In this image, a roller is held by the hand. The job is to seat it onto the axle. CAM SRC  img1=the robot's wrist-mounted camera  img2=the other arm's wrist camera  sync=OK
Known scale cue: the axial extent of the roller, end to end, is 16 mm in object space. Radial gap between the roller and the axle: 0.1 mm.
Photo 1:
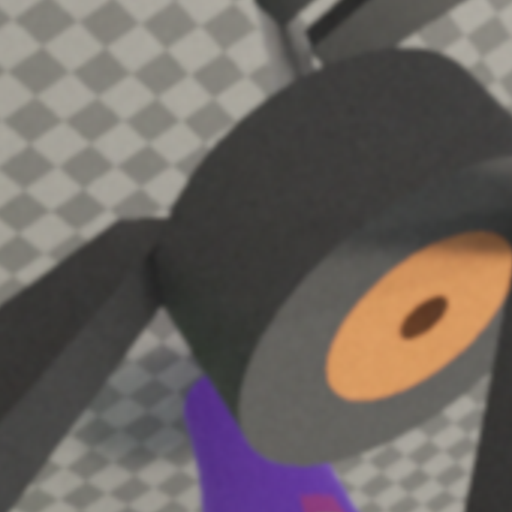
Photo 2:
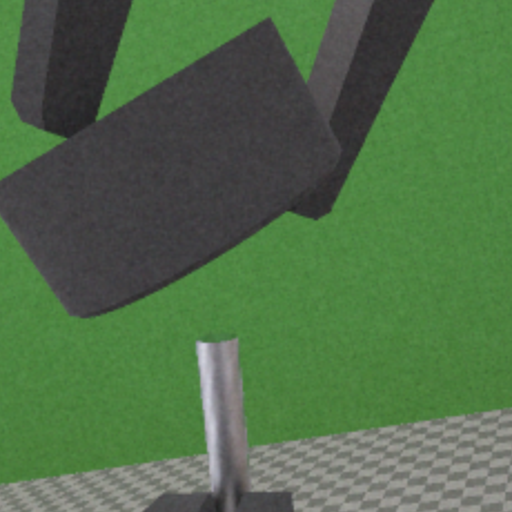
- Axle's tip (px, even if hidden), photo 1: [309, 130]
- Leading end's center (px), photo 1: [327, 197]
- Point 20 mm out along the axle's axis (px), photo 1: [340, 247]
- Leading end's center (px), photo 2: [206, 233]
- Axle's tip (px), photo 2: [217, 337]
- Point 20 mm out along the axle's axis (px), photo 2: [199, 161]
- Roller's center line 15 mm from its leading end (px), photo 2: [132, 113]
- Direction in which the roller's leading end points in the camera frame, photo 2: [0.49, 0.81, 0.33]
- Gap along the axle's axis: 12 mm
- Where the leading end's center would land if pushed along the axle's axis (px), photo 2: [216, 337]
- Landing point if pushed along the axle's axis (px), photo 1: [309, 130]

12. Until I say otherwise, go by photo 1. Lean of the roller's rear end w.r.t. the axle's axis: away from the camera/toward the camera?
Away

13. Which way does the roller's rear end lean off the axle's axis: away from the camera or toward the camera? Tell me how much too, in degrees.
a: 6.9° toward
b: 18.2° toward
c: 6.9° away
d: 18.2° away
d
